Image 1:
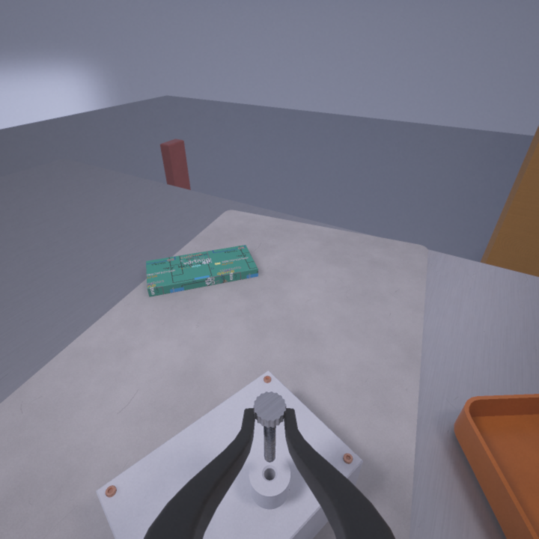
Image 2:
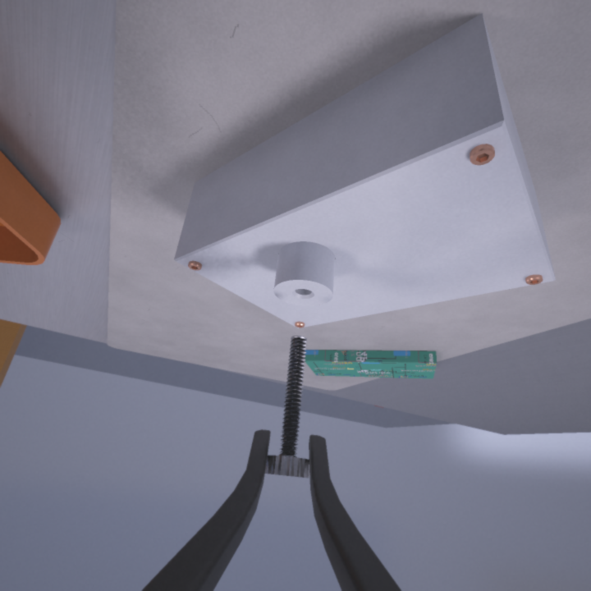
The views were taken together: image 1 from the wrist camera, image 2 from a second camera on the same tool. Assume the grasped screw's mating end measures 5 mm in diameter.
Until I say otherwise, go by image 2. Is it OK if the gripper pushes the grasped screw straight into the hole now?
Yes. It's lined up and straight, so guide it straight in.
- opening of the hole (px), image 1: (269, 473)
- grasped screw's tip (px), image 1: (269, 456)
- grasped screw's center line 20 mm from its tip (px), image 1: (269, 431)
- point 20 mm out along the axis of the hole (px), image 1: (269, 450)
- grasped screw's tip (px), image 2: (299, 338)
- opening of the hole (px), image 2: (303, 293)
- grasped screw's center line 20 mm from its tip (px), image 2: (292, 406)
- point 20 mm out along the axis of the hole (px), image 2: (297, 355)
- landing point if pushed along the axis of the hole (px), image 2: (303, 293)
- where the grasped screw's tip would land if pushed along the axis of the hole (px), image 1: (269, 473)
